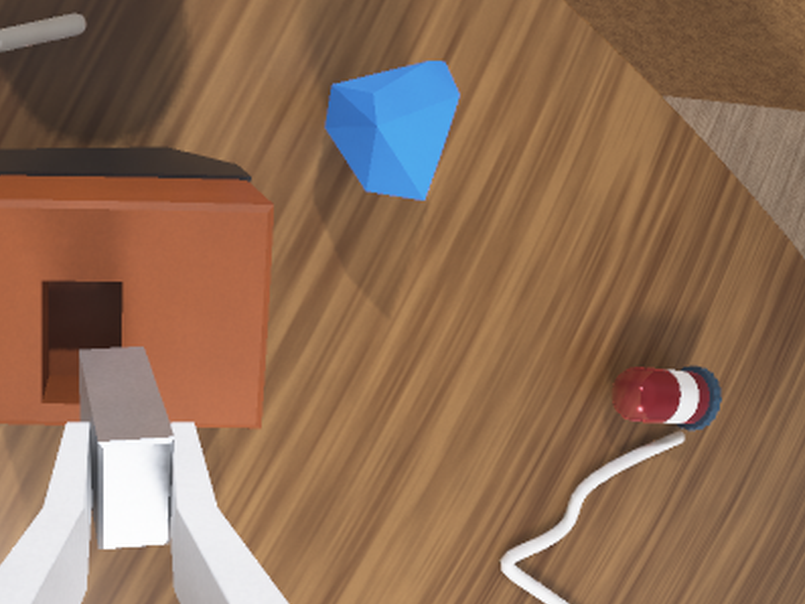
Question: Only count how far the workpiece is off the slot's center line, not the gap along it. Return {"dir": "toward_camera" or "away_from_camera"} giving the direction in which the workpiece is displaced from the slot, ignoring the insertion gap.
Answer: {"dir": "away_from_camera"}

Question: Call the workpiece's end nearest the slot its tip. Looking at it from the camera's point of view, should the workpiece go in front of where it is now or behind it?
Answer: front

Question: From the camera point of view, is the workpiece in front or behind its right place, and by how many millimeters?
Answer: Behind, 6.2 mm

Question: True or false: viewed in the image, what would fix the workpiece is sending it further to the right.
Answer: False

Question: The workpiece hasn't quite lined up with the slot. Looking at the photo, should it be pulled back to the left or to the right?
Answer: It should be pulled back to the left.

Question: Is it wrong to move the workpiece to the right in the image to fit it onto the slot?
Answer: Yes

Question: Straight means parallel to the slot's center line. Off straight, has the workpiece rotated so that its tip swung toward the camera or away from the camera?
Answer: Toward the camera

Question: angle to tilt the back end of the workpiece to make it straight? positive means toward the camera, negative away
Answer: +10°

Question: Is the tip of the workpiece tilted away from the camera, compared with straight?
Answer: No

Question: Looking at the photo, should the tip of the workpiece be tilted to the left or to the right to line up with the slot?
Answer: To the right.

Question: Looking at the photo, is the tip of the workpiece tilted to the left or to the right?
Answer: To the left.
